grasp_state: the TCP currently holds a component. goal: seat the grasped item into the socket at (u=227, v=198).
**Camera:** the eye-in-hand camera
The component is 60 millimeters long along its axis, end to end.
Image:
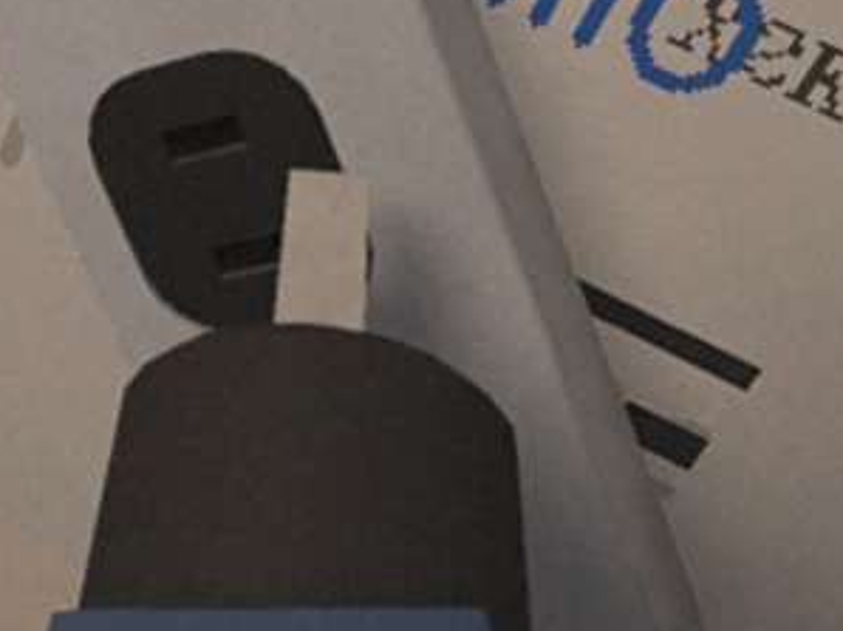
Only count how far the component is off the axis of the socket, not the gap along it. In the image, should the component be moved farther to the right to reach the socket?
No

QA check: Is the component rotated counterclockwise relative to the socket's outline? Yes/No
No

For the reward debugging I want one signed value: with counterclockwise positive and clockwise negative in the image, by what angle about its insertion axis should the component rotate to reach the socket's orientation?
23°

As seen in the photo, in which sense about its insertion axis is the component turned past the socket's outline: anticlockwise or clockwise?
clockwise

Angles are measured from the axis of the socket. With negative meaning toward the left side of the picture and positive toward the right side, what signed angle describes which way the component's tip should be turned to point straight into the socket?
+10°

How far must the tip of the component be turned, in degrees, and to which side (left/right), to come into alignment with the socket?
10 degrees, right

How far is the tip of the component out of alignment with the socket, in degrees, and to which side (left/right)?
10 degrees, left

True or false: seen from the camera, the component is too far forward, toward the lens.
True

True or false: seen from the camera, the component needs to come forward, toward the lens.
False

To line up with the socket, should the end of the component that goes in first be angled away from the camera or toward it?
away

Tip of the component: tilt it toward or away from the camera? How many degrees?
Away, 19°
